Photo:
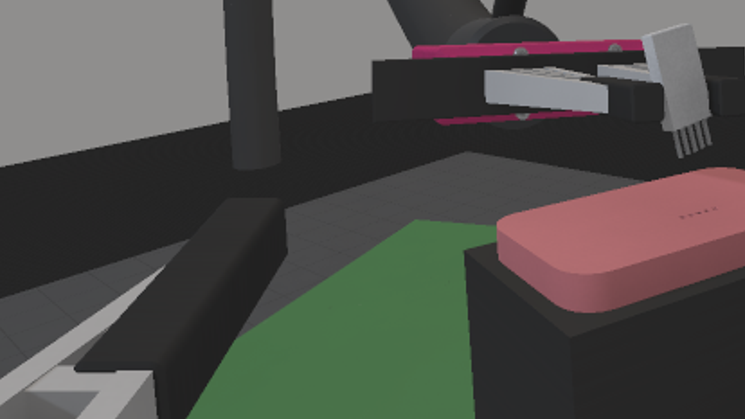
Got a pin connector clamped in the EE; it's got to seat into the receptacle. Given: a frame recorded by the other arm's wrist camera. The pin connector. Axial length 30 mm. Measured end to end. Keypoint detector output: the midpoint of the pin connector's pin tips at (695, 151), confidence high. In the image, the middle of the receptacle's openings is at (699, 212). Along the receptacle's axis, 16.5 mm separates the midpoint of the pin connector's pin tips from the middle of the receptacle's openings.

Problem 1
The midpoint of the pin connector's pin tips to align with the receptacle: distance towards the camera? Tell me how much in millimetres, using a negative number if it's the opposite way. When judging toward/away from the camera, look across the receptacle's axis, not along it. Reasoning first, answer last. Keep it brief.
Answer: Bottom at (695, 151), receptacle at (699, 212)
Gap along the axis ≈ 16.5 mm
Pushed straight in, it lands at (699, 220)
Its miss has a component of 7.3 px towards the camera
Scale that way ≈ 1.44 px/mm
Offset = 7.3 / 1.44 = 5.1 mm
Answer: -5.1
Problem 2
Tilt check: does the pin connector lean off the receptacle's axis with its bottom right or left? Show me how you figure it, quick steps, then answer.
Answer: Bottom at (695, 151)
20 mm back along its center line: (675, 68)
If it were straight, that would be at (690, 67)
The difference has a component of 14.8 px left
At about 4.34 px/mm, that's 14.8 / 4.34 = 3.4 mm
Its rear end leans asin(3.4 / 20) = 10° that way, so its bottom points right
Answer: Right
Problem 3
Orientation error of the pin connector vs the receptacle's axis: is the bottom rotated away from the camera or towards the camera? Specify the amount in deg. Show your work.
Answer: If it were straight, the pin connector would be seen about 76° from end-on
It's seen about 76° from end-on
Its rear end leans 76 - 76 = 0°
Answer: 0 deg
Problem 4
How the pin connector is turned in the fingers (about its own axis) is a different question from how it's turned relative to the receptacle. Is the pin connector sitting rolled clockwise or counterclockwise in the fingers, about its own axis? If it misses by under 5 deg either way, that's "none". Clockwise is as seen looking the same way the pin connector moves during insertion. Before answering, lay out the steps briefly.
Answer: Across its bottom, its midline runs from (679, 158) to (710, 144)
Square in the fingers, that would run from (675, 157) to (715, 144)
So it's rolled about 17° counterclockwise
Answer: Counterclockwise
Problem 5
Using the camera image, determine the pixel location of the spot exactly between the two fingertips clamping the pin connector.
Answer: (692, 100)
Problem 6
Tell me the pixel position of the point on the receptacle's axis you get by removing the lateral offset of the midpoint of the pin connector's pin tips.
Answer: (695, 145)
